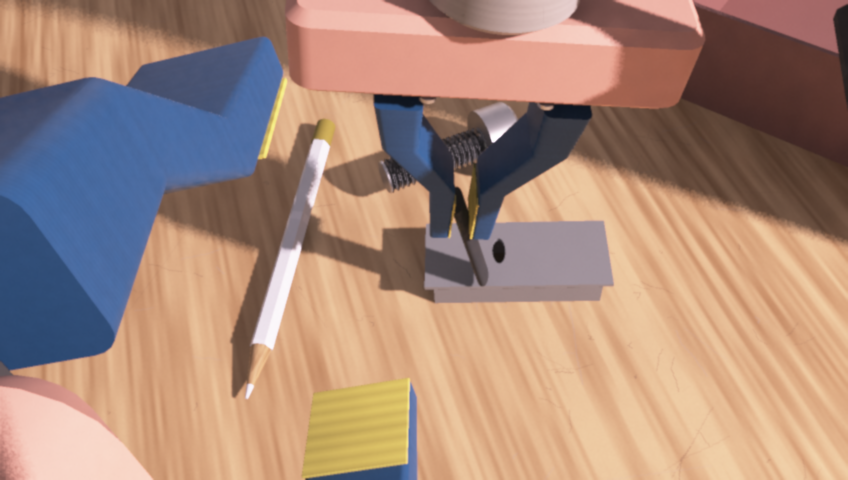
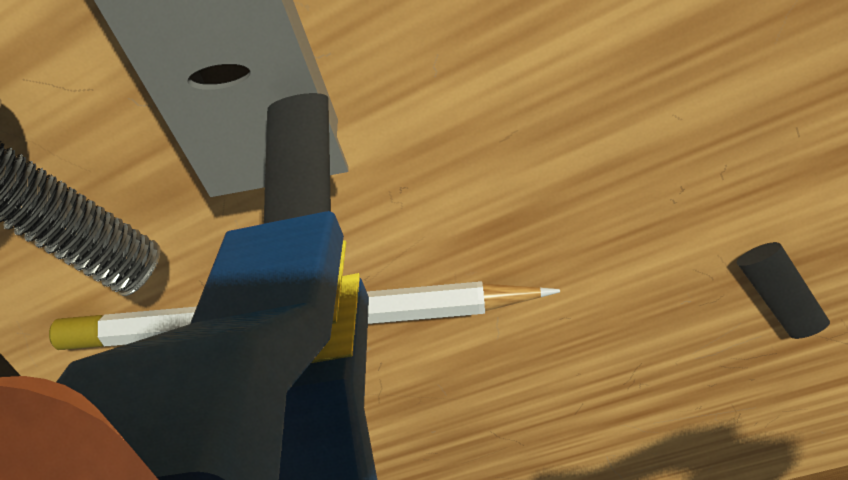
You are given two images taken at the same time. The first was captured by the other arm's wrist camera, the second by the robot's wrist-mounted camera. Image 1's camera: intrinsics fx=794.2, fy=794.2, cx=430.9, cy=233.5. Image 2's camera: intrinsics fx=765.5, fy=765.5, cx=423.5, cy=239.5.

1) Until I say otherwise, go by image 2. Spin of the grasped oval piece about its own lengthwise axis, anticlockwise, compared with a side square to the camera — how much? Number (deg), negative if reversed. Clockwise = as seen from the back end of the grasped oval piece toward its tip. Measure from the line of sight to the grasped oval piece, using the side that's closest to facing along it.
21
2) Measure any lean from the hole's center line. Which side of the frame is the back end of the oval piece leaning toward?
Right
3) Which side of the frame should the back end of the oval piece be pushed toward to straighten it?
Left
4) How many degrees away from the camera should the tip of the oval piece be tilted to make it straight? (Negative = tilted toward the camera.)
10°
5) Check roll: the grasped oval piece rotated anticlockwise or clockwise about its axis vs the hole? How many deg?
anticlockwise, 2 degrees
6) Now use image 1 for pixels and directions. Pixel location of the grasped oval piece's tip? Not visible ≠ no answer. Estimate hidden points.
[482, 273]
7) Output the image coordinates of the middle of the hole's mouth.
[498, 250]
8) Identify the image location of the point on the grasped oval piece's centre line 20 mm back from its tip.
[471, 243]
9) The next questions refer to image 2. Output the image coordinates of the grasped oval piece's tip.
[297, 103]
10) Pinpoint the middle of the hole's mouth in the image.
[218, 76]
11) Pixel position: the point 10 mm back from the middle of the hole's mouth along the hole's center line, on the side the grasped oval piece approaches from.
[211, 108]
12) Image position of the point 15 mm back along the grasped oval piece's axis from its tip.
[297, 164]
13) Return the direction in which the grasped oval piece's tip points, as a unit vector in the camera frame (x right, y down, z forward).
[-0.08, -0.85, 0.52]
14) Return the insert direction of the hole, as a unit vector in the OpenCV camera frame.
[-0.03, -0.74, 0.67]
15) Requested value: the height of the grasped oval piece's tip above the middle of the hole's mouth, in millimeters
3.6 mm
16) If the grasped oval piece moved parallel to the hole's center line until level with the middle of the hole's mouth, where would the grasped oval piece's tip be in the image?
[299, 92]
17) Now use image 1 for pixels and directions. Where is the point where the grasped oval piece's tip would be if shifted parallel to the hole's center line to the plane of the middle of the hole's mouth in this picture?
[482, 278]
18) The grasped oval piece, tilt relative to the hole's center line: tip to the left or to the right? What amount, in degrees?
right, 11 degrees
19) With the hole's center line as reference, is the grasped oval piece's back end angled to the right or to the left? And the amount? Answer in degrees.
left, 11 degrees
